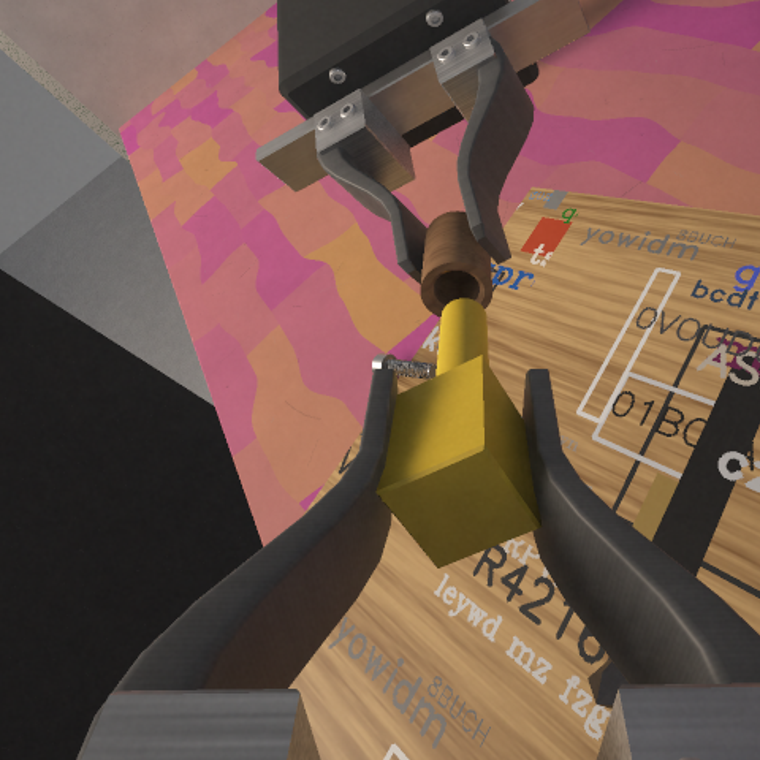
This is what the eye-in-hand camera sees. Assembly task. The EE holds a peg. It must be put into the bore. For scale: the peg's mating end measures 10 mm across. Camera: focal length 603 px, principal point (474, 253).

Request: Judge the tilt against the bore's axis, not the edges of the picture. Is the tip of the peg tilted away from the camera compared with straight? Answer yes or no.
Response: yes
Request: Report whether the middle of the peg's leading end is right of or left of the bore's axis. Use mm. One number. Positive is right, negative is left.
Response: +1.7
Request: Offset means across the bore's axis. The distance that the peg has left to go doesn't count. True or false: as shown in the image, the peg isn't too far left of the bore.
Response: True
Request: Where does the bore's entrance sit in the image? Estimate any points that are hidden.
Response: (456, 292)
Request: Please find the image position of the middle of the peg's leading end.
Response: (464, 318)
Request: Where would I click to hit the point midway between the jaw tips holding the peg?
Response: (461, 399)
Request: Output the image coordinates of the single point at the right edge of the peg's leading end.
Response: (486, 318)
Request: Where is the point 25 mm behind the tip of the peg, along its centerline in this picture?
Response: (462, 387)
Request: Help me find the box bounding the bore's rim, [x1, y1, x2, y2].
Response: [433, 273, 479, 310]
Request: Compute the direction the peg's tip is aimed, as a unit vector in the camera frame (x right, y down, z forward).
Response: [-0.01, -0.40, 0.92]
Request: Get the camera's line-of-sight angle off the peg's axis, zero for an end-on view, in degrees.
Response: 29.7
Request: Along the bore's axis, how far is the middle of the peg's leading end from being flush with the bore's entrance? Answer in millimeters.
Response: 9.8 mm
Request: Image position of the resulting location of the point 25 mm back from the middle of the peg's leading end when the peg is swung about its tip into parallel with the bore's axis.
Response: (464, 404)
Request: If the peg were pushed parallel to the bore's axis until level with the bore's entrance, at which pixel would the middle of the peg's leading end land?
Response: (464, 291)
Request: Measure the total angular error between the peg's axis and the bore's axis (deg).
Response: 9.1
